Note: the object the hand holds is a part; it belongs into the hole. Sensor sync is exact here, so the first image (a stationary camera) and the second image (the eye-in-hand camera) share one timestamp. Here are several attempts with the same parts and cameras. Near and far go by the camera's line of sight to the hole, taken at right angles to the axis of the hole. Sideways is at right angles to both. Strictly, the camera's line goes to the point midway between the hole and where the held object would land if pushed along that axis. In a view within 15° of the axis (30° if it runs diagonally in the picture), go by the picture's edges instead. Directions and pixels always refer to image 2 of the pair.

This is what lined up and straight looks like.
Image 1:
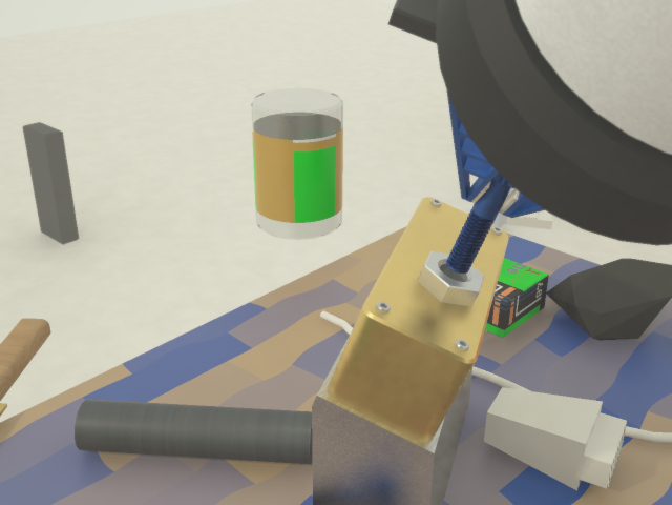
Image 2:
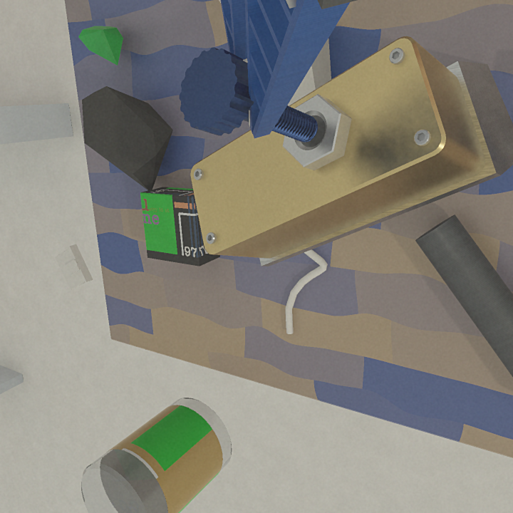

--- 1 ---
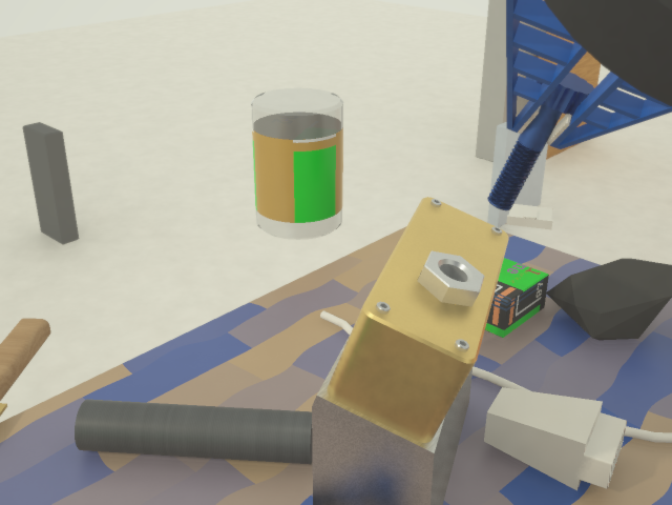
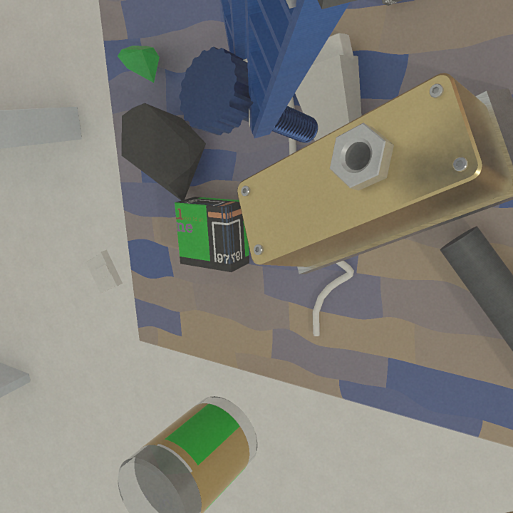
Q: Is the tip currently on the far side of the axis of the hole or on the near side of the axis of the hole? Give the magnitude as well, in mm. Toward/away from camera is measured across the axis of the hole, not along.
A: 2 mm to the far side
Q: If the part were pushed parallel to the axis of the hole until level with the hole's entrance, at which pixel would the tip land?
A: [352, 148]

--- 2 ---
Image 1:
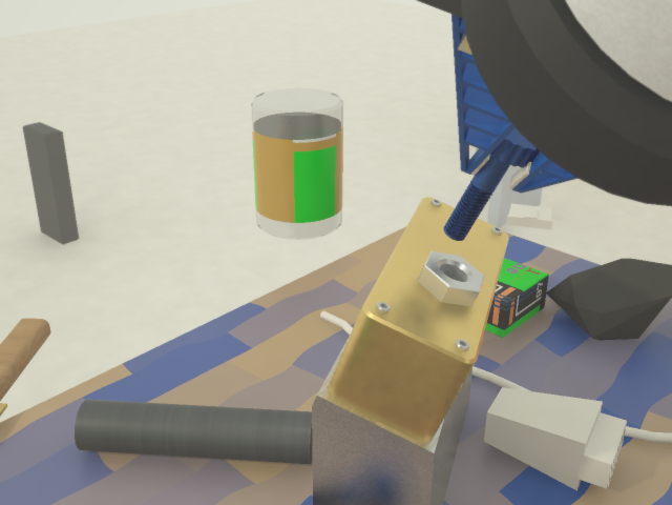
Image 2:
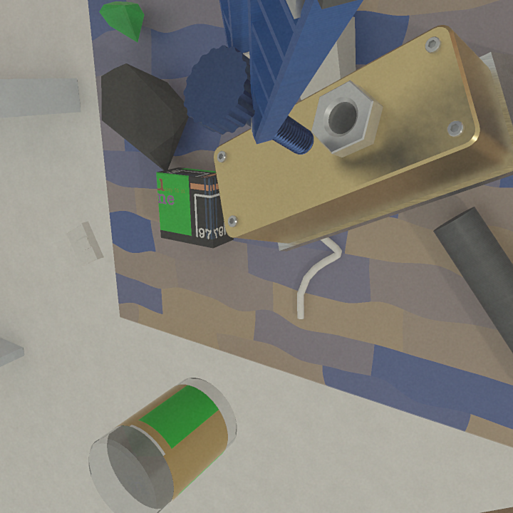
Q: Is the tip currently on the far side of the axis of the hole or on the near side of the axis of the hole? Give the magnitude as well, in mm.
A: 4 mm to the far side
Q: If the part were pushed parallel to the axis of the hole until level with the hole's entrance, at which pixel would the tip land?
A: [315, 146]

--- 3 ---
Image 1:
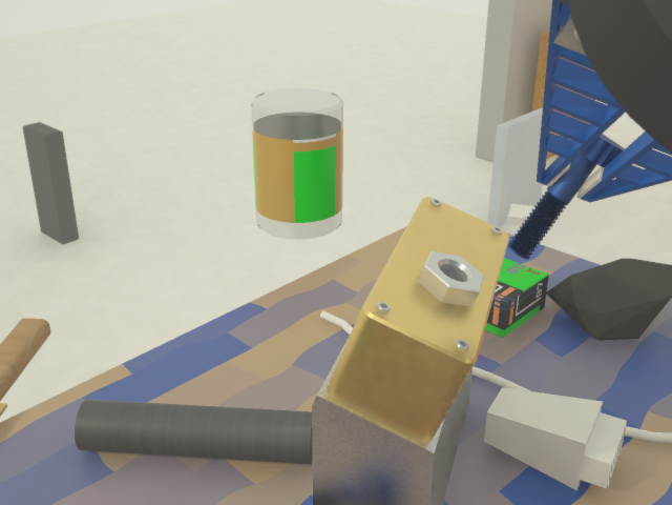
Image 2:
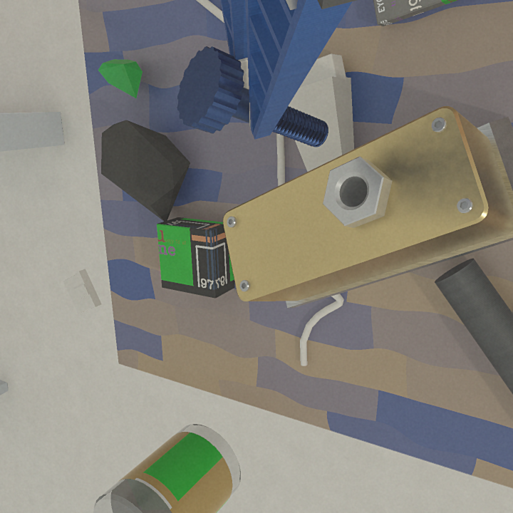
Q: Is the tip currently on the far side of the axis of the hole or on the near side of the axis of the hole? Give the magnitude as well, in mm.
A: 8 mm to the far side
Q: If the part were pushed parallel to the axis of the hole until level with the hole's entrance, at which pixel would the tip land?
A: [345, 146]

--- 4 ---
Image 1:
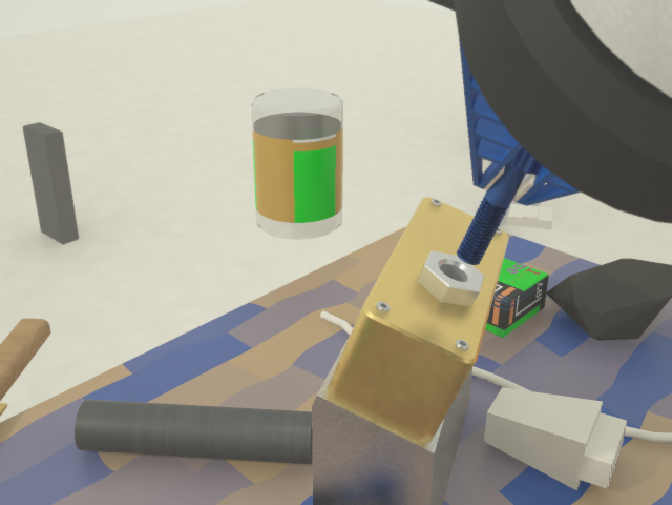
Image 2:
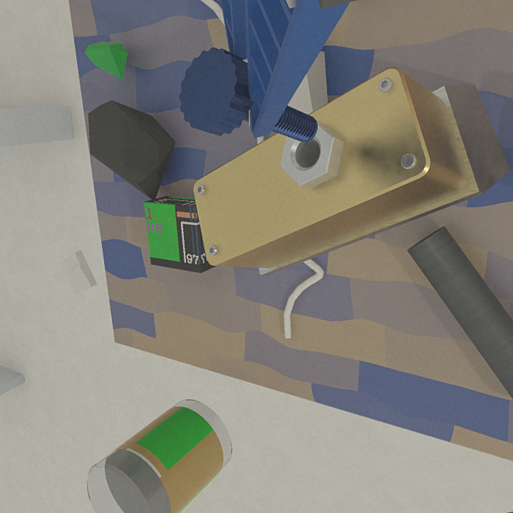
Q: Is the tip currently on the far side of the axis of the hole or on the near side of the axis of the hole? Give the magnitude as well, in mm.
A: 5 mm to the near side
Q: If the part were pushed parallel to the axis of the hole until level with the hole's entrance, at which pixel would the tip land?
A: [325, 136]
